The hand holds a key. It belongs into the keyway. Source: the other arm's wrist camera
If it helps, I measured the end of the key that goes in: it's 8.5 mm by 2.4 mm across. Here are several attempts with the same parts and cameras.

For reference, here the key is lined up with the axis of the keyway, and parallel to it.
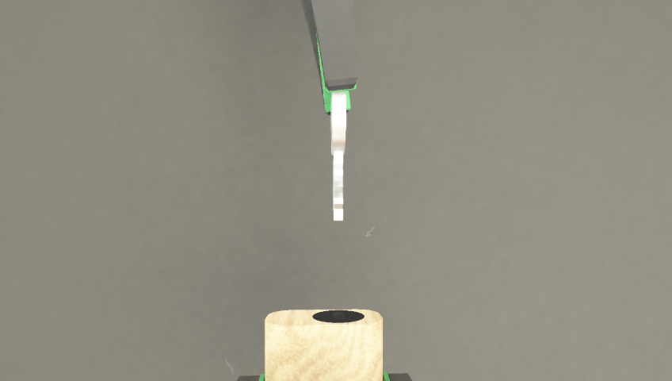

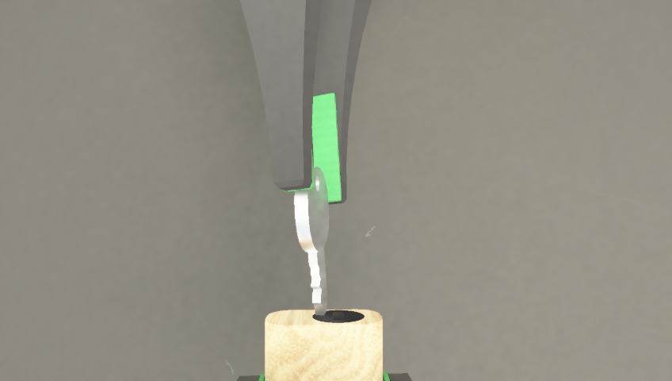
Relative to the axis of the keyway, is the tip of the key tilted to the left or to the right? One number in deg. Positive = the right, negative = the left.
4
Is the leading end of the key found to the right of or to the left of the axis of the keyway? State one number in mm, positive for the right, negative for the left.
-4.9
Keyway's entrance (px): [338, 316]
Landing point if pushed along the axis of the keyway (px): [320, 314]

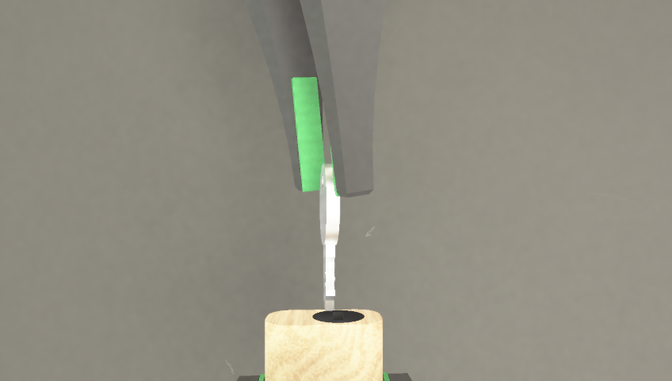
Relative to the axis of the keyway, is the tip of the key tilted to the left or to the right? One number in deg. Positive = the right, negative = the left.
0
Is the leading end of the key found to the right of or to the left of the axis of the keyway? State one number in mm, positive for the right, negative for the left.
-2.6
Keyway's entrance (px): [338, 316]
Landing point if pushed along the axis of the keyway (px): [329, 314]

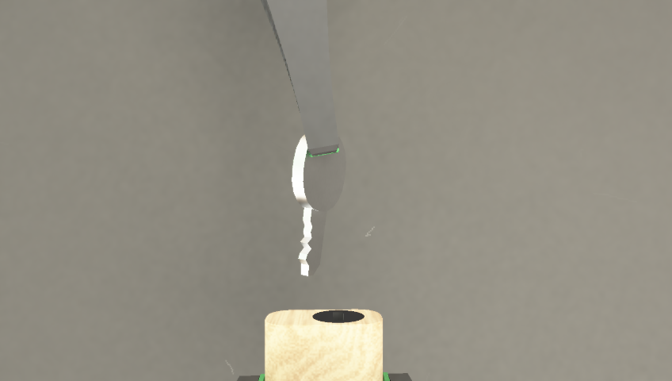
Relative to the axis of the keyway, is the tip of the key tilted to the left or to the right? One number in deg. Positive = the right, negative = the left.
-8
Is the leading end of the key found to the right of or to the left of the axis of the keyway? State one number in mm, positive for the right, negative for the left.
-8.7
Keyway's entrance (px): [338, 316]
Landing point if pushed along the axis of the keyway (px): [307, 314]
